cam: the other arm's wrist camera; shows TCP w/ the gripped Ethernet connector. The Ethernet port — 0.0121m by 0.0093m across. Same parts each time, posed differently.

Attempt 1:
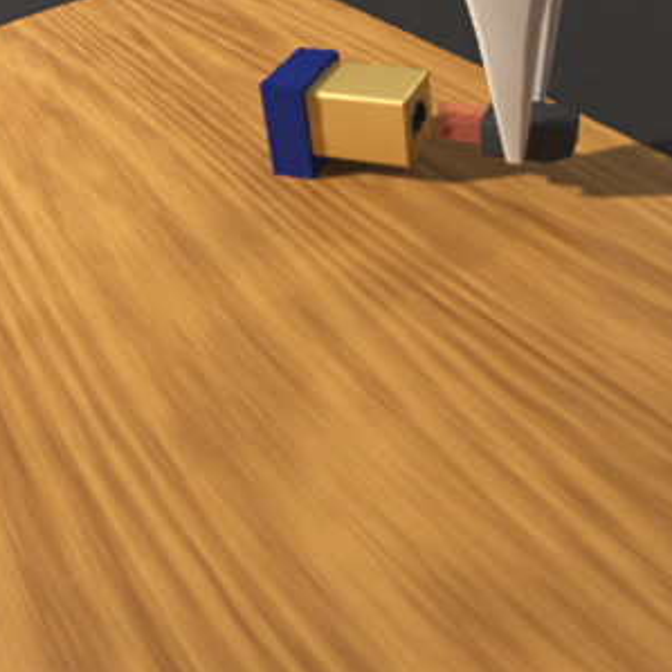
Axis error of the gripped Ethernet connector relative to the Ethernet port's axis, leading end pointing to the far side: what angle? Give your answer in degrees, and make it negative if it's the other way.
0

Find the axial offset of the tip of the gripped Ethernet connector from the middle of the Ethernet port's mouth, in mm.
7.2

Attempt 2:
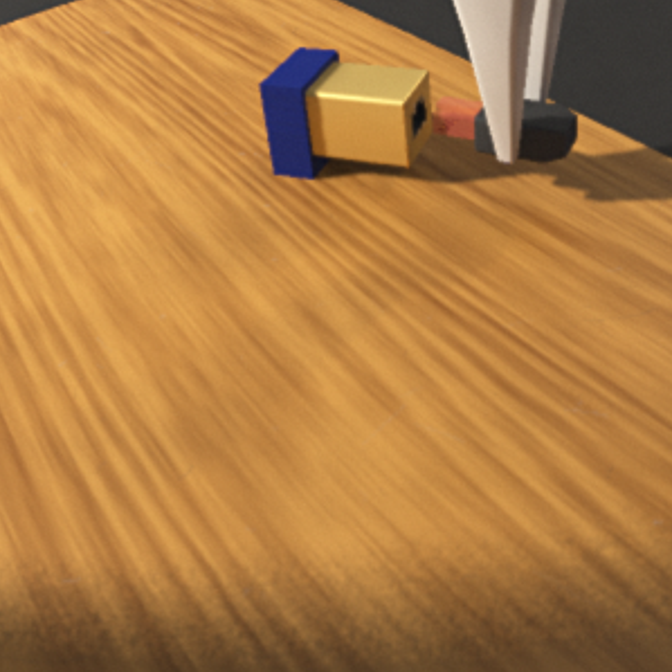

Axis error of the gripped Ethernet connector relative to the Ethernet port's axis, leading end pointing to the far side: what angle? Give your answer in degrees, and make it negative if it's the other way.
6

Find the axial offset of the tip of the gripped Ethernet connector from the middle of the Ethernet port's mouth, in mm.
7.0

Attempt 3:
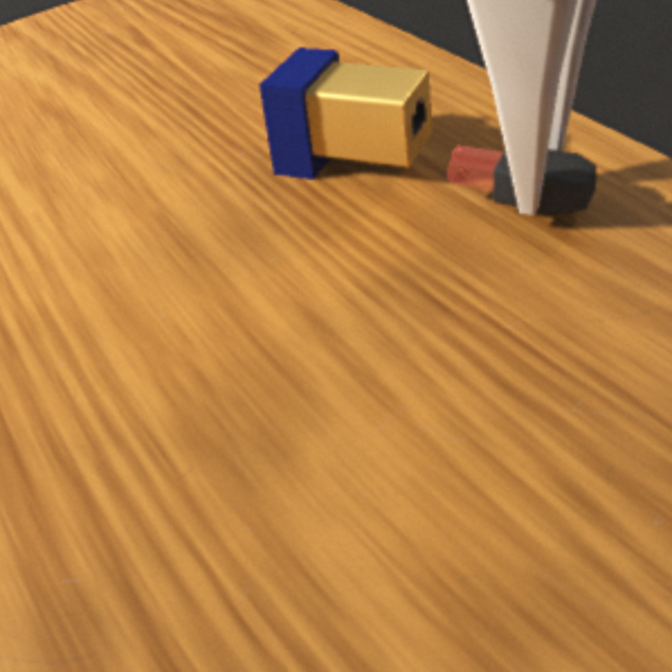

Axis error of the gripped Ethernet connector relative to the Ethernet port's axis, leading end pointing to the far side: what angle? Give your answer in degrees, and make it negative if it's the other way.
2

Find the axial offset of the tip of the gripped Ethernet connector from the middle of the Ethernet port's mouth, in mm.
14.8

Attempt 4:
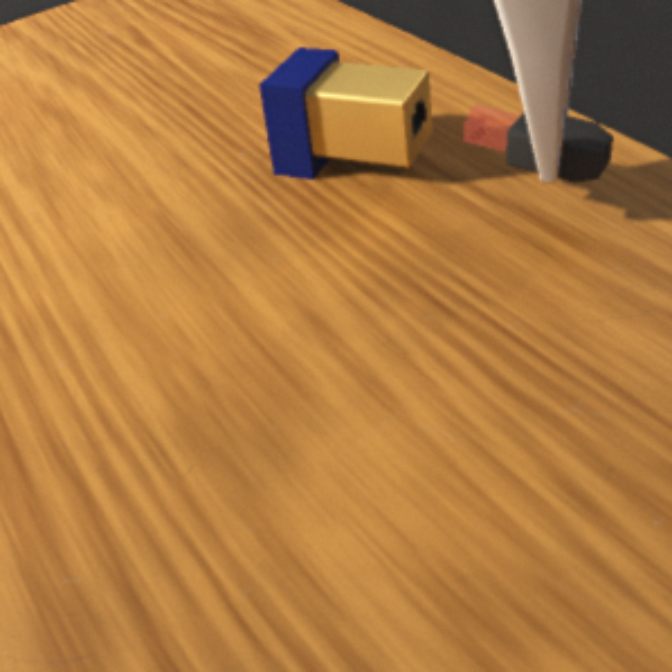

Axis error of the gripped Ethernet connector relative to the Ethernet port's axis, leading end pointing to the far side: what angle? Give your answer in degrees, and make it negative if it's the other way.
7

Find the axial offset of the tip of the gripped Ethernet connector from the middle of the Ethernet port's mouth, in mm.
18.8

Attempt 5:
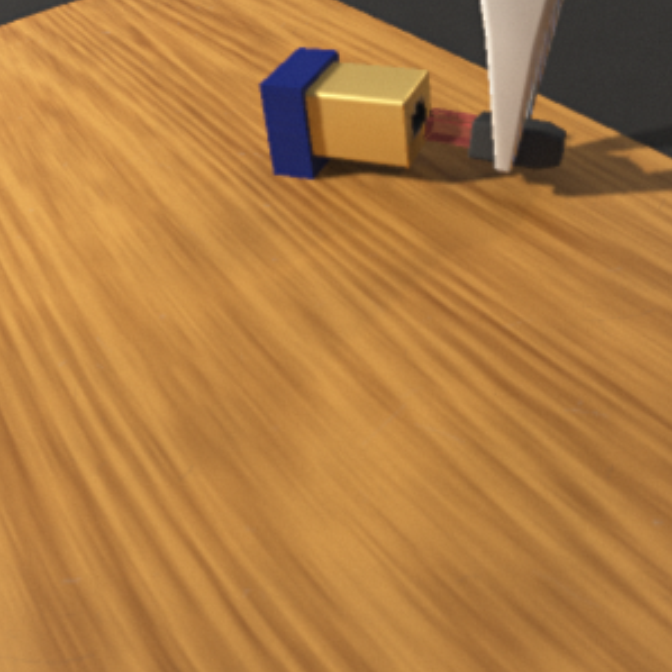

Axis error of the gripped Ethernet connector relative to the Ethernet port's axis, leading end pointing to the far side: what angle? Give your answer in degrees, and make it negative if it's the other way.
-5

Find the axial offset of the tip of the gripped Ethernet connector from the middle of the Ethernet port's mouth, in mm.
3.1

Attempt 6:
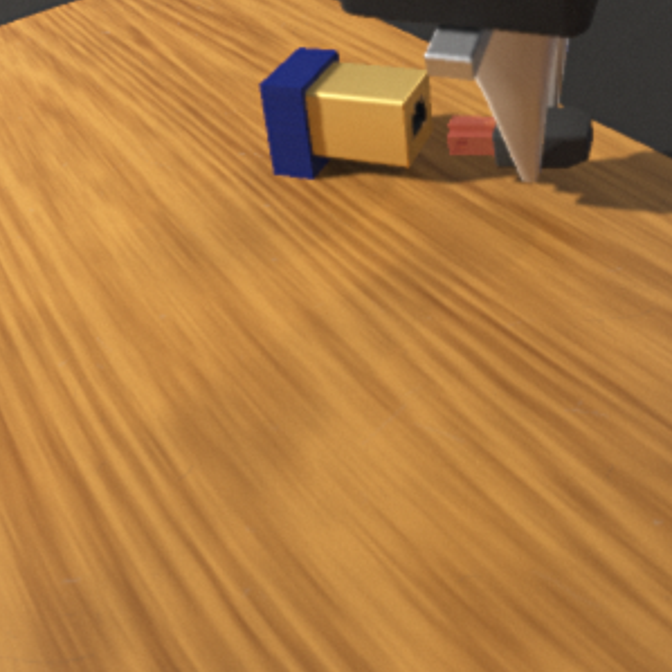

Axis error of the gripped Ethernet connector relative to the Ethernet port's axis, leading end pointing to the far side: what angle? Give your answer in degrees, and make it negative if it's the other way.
1

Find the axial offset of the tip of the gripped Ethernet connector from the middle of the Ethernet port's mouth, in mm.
12.1
